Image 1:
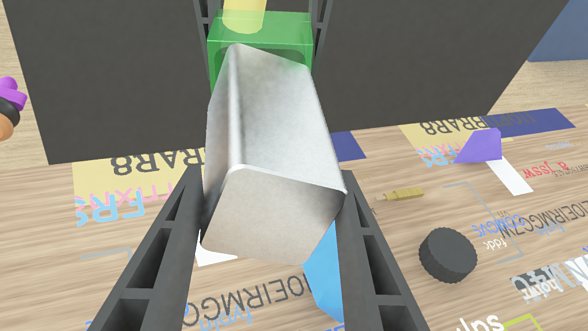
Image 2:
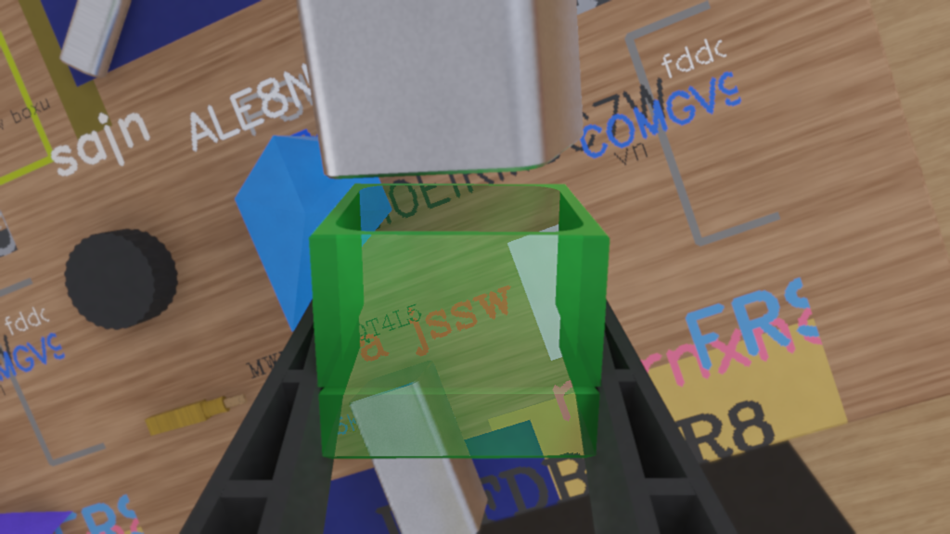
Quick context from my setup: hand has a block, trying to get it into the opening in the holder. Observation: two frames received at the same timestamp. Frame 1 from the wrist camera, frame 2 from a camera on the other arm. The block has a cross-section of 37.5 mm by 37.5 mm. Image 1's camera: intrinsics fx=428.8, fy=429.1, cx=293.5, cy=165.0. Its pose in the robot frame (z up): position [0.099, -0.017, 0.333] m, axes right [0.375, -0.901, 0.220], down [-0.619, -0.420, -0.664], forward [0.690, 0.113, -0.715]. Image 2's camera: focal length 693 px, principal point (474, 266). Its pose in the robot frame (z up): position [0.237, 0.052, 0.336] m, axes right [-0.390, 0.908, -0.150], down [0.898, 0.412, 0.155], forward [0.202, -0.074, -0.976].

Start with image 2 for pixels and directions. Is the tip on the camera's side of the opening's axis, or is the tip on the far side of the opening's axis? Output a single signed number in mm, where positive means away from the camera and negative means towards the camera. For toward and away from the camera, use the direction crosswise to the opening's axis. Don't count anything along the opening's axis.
-5
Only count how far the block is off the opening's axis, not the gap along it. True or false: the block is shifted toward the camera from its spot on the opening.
True
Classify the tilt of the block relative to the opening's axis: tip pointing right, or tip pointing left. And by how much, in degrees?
6° right
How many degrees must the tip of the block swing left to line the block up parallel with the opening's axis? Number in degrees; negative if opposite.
6
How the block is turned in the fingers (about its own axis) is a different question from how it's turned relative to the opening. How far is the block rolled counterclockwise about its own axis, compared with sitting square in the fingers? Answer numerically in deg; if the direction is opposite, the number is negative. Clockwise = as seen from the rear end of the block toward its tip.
-19
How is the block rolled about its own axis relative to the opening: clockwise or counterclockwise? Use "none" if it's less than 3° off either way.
Clockwise
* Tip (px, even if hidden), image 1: (258, 90)
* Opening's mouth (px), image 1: (260, 89)
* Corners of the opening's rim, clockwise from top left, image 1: (213, 46), (306, 50), (301, 127), (218, 124)
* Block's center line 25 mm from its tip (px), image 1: (261, 122)
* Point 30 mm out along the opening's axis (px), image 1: (256, 125)
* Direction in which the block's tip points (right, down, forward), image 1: [-0.12, -0.64, 0.76]
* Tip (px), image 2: (462, 156)
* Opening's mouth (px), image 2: (460, 204)
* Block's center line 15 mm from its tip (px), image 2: (453, 68)
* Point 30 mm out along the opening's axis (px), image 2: (460, 35)
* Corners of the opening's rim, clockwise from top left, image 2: (363, 185), (555, 185), (590, 231), (328, 231)
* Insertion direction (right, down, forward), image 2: [-0.01, 0.96, 0.29]
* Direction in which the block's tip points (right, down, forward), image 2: [0.10, 0.95, 0.29]
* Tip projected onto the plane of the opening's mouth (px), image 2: (462, 210)
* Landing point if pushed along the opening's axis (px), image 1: (259, 80)
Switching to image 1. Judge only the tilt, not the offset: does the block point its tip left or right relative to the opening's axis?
Left
